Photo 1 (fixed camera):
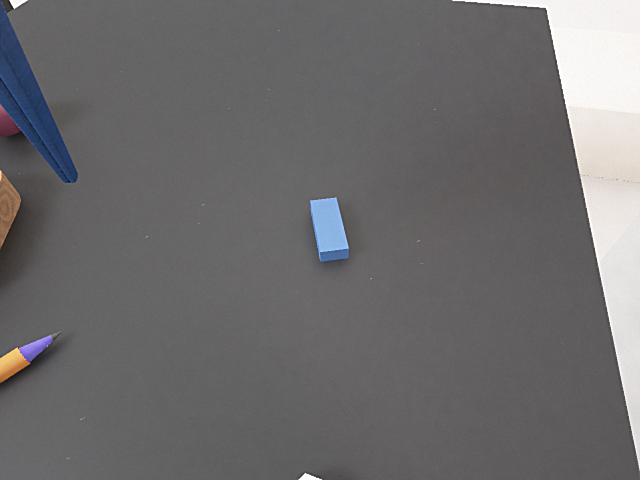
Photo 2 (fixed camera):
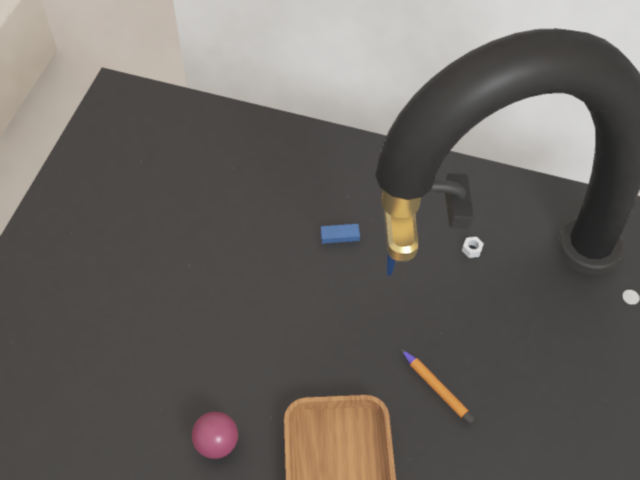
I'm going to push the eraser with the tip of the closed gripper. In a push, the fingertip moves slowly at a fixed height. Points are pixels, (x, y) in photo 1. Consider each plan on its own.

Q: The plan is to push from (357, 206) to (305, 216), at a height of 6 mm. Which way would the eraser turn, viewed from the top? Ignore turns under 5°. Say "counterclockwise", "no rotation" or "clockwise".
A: counterclockwise

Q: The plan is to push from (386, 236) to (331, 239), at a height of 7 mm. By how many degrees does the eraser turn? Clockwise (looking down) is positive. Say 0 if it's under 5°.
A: 22

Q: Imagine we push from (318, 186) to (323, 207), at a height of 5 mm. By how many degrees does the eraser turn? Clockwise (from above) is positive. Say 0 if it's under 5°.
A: 0
